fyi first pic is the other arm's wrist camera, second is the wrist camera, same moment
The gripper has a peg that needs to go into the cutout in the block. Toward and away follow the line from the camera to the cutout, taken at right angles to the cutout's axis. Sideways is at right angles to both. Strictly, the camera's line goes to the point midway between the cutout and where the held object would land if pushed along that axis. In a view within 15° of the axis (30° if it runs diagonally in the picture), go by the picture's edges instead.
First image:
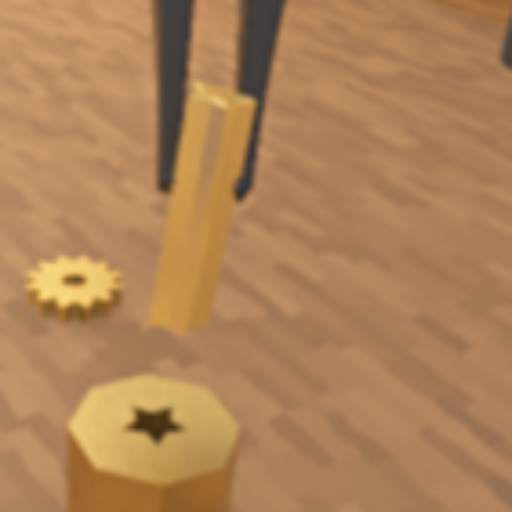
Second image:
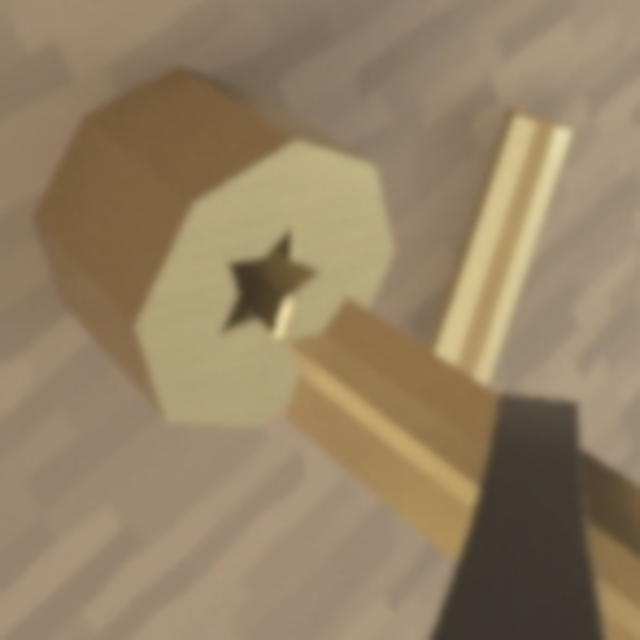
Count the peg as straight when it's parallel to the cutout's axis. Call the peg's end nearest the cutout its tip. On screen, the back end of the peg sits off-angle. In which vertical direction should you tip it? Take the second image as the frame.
Down
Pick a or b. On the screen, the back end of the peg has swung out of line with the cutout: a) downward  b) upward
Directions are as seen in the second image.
b
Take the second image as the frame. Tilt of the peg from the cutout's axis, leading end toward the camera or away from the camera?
Away
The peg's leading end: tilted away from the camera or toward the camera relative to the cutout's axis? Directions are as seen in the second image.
Away
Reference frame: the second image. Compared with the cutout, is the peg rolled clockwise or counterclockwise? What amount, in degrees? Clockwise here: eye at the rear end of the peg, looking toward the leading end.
Counterclockwise, 4°
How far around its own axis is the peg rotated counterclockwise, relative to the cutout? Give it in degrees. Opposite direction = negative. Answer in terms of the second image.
4
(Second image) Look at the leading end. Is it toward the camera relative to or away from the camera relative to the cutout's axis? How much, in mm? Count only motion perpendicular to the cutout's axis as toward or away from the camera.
Toward, 10.4 mm
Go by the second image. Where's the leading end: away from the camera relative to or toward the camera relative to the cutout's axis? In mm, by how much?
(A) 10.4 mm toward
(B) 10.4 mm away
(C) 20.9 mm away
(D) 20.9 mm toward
A
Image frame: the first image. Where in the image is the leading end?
[176, 321]
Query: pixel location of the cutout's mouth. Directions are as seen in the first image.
[154, 422]
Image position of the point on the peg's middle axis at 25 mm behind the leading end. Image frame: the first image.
[191, 242]
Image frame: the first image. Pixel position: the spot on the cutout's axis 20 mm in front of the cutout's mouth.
[158, 367]
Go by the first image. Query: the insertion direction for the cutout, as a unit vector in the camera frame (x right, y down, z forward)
[-0.02, 0.83, 0.56]
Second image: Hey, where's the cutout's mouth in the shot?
[268, 286]
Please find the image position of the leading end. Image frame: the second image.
[327, 359]
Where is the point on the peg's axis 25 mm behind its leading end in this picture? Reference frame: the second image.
[438, 441]
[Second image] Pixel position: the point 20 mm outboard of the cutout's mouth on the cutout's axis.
[338, 344]
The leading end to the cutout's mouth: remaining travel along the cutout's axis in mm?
29.3 mm
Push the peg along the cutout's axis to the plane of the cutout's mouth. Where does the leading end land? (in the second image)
[222, 269]
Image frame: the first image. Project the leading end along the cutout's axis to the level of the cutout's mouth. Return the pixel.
[169, 402]
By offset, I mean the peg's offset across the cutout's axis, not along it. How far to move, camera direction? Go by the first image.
10.0 mm toward the camera.
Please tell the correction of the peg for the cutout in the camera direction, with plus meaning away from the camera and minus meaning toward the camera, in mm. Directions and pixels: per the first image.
-10.0 mm
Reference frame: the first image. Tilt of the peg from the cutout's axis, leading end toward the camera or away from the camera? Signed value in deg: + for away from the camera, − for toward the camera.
-3
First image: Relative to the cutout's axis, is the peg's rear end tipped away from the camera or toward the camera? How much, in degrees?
Away, 3°
